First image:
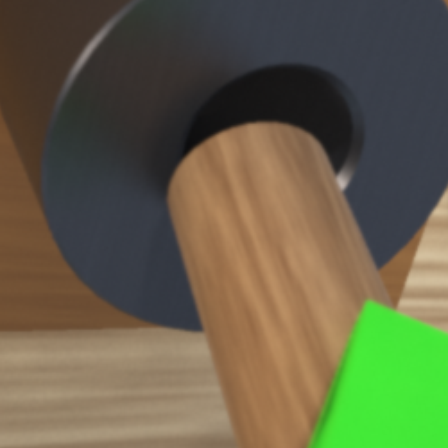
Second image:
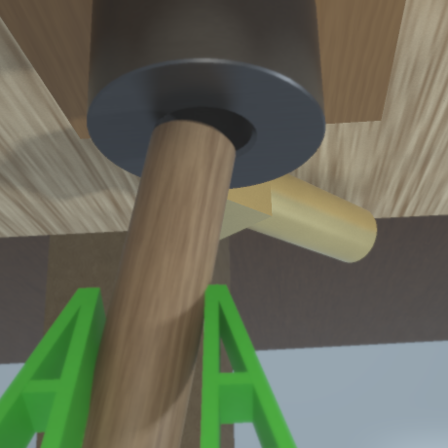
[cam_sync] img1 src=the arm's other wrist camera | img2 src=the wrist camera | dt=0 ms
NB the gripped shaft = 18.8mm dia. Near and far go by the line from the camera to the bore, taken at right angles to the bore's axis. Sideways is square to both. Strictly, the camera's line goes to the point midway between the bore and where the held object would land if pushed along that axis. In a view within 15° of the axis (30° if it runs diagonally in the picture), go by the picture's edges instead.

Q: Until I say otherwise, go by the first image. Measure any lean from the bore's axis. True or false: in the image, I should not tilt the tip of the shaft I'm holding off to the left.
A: False
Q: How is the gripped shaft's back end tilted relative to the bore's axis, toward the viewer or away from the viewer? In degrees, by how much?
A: 6° away
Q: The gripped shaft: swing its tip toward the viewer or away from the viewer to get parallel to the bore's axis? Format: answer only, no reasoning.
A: away
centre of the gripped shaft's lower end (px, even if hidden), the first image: (247, 178)
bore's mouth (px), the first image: (273, 152)
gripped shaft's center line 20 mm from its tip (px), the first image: (292, 301)
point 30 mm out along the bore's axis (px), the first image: (375, 292)
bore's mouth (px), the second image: (205, 137)
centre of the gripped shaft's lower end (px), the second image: (194, 141)
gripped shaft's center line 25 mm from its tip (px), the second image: (172, 243)
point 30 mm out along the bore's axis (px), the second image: (207, 259)
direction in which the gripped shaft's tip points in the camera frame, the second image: [0.14, -0.93, 0.33]
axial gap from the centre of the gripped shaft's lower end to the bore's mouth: 3.5 mm
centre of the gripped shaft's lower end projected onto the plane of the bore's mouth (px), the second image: (194, 127)
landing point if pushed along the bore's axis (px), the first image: (237, 164)
